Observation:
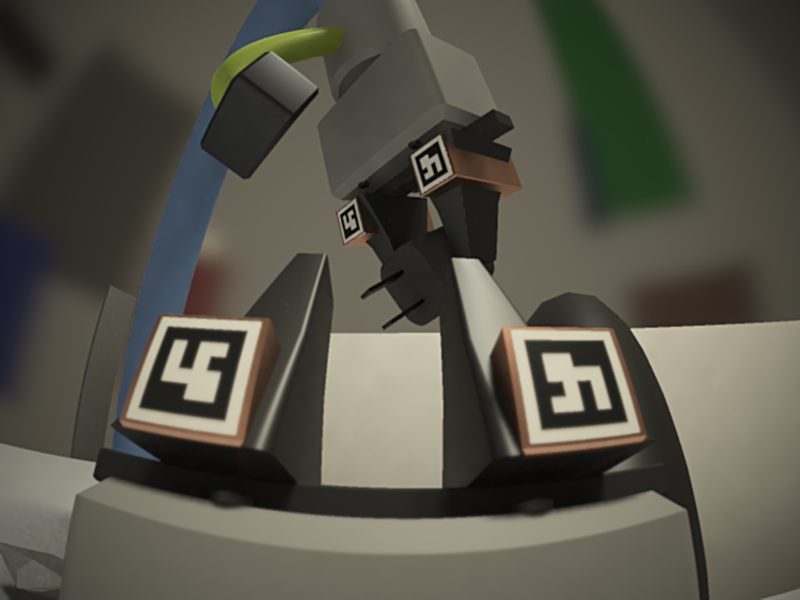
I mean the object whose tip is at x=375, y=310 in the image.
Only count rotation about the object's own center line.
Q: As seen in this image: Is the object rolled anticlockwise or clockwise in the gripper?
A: Anticlockwise

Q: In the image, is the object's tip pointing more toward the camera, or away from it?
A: Toward
